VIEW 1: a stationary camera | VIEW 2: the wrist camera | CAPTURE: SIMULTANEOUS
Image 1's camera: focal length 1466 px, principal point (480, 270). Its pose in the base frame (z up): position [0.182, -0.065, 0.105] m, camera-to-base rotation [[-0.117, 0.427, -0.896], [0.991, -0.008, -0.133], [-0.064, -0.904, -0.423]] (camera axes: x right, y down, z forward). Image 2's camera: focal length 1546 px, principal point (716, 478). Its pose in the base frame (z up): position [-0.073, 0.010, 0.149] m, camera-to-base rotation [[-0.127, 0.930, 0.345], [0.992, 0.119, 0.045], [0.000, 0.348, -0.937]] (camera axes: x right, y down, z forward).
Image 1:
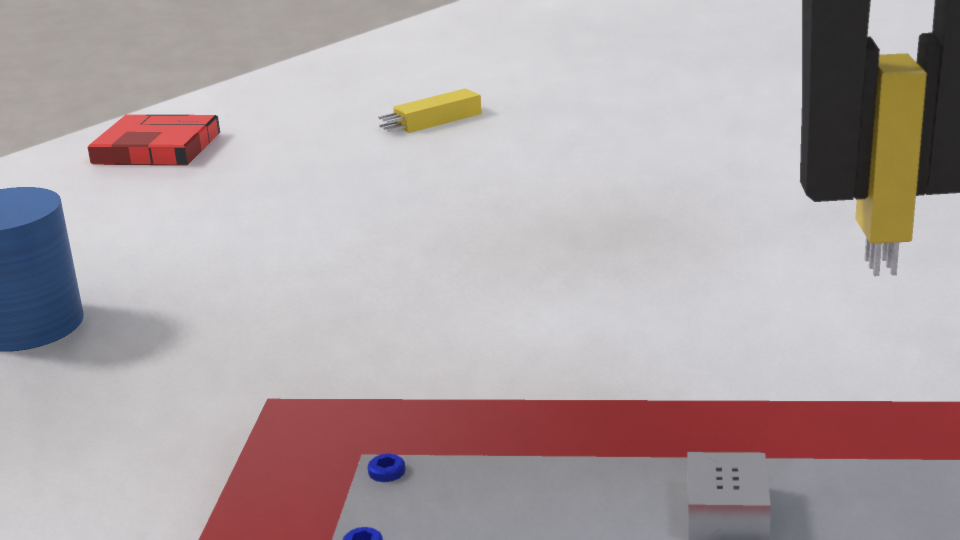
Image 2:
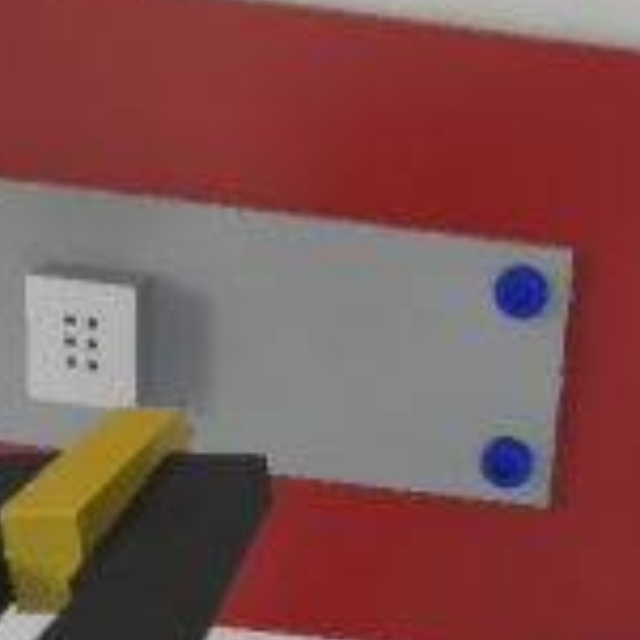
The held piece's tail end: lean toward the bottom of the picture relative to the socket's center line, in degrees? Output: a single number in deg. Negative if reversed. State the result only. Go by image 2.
0

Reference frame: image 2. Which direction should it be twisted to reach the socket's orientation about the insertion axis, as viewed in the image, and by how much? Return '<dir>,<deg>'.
clockwise,7

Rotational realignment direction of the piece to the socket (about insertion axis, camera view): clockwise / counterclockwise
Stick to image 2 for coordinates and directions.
clockwise

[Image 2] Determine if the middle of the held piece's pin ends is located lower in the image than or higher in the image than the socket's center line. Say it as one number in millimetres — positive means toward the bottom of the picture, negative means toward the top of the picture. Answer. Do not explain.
-1

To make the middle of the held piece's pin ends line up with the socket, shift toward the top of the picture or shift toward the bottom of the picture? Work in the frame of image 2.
down

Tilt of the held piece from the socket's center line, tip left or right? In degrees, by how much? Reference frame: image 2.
1° left

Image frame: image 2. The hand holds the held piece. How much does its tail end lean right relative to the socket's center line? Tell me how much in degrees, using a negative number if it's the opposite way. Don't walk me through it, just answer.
1
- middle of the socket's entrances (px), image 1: (727, 477)
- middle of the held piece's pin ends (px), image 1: (880, 267)
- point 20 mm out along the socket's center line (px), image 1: (728, 367)
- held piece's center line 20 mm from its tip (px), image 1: (889, 140)
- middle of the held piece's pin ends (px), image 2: (176, 430)
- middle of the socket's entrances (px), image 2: (81, 343)
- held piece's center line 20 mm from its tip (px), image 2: (100, 508)
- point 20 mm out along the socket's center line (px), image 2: (7, 395)
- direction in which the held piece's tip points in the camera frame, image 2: [-0.02, -0.35, 0.94]
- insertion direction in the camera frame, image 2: [0.00, -0.35, 0.94]
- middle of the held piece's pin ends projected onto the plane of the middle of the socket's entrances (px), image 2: (274, 334)
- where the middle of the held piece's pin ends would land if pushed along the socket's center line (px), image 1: (868, 465)
